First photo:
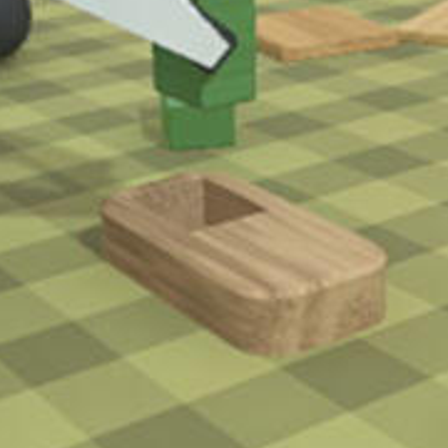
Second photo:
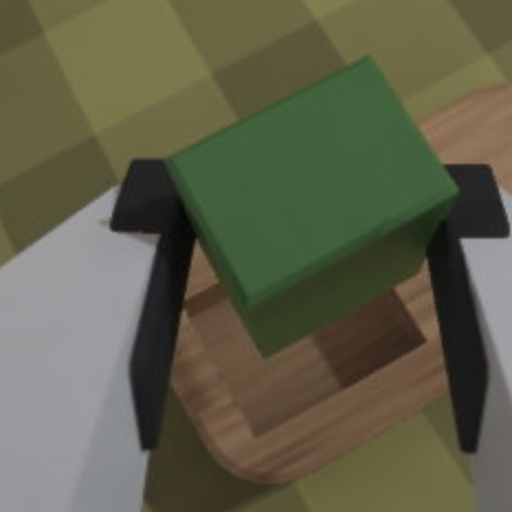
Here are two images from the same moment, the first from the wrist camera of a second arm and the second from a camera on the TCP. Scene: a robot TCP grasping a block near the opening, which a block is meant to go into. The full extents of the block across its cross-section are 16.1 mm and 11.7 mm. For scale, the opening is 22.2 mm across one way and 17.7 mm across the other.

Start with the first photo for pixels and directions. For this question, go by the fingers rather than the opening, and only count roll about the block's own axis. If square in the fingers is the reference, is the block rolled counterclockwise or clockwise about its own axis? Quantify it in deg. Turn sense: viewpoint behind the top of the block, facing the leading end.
30.2° counterclockwise
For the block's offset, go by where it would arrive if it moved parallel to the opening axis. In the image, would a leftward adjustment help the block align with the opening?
Yes
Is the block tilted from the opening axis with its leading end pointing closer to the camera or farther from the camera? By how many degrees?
0.1° farther
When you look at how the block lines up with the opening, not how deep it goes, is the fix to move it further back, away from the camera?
Yes
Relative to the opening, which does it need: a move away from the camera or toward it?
away
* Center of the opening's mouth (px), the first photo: (196, 203)
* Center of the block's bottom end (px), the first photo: (204, 96)
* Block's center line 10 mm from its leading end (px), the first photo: (203, 42)
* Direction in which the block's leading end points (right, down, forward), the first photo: [0.04, 0.93, 0.37]
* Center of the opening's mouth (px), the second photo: (302, 323)
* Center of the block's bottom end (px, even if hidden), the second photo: (309, 263)
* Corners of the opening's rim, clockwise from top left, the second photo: (179, 302), (347, 213), (427, 341), (255, 439)
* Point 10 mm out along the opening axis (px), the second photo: (301, 307)
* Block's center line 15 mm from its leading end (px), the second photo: (310, 218)
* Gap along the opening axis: 21.1 mm
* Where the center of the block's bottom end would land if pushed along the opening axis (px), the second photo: (309, 306)
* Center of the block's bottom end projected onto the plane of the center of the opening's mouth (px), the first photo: (207, 204)
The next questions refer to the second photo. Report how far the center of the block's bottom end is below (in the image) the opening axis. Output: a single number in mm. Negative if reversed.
-2.1
